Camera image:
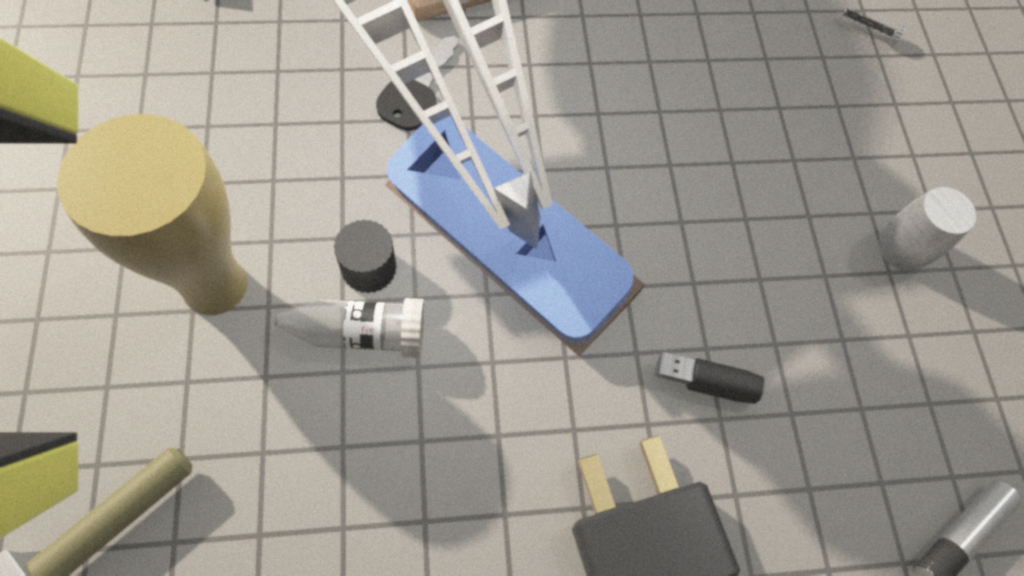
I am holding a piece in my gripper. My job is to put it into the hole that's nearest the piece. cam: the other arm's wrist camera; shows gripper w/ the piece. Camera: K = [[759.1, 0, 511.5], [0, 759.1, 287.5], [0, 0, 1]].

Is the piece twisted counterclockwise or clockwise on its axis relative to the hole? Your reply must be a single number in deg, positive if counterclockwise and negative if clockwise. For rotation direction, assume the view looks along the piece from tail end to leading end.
-22.8

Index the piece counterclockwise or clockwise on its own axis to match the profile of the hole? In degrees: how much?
22.8 deg counterclockwise

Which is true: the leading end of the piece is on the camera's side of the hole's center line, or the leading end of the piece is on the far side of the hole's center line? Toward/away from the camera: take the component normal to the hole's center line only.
Far side

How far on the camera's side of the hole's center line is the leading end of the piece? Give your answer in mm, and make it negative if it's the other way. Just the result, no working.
-3.0
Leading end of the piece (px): (529, 232)
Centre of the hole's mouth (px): (538, 246)
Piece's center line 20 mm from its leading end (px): (523, 214)
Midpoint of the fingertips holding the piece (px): (525, 216)
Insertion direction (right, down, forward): [0.10, 0.22, 0.97]
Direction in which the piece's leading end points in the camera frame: [0.10, 0.22, 0.97]
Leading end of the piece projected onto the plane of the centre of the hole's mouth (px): (531, 239)
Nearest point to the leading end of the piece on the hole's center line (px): (536, 239)
